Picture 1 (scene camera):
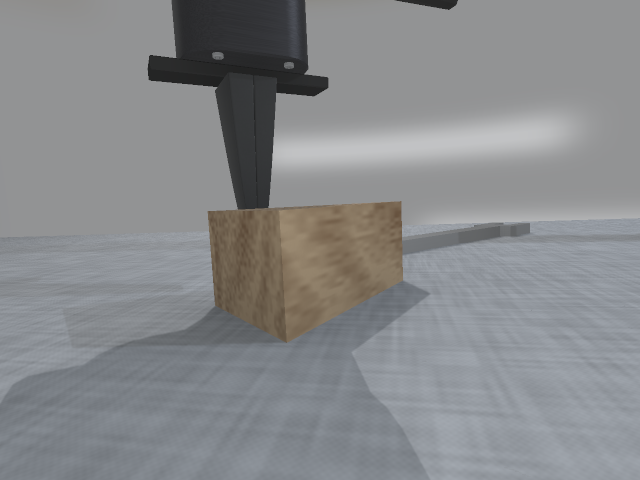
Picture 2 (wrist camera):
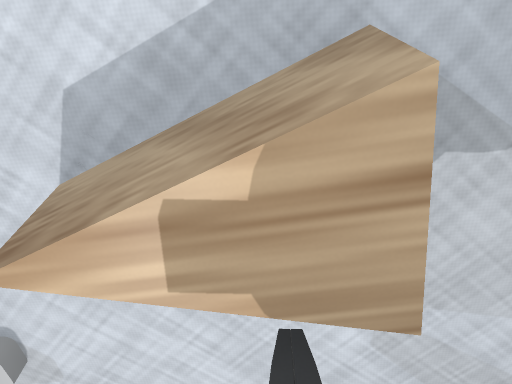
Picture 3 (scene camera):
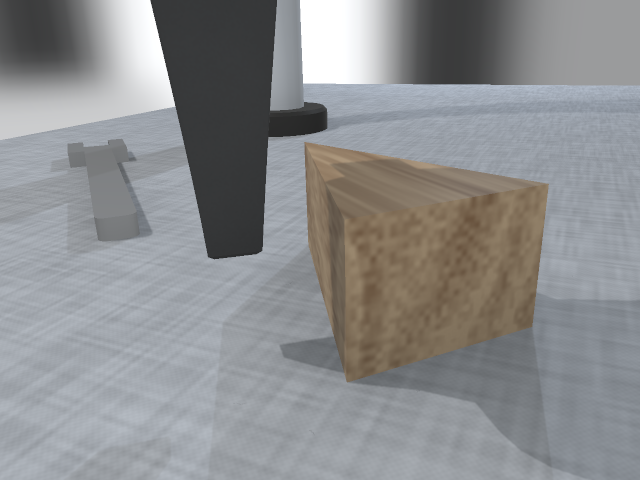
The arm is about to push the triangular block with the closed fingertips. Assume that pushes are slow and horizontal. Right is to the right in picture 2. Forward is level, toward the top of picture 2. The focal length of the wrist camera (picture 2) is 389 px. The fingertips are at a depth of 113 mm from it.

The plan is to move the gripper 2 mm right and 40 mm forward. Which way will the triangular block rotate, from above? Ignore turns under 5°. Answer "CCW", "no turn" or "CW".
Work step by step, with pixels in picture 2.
The push goes from (288, 342) to (304, 229).
In picture 2, it goes mostly up.
The center of mass is at (262, 191). Projected to the push's height, it's at (262, 204).
The push's line passes right of the center of mass.
Pushing up, right of the center of mass, turns it counterclockwise.
Answer: CCW

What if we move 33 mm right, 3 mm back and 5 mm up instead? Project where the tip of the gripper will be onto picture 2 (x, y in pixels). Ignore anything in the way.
(404, 365)

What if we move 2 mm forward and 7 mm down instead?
(287, 320)

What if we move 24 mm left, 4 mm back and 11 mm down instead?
(211, 321)

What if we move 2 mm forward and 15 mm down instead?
(286, 299)

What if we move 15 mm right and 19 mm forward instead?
(349, 293)
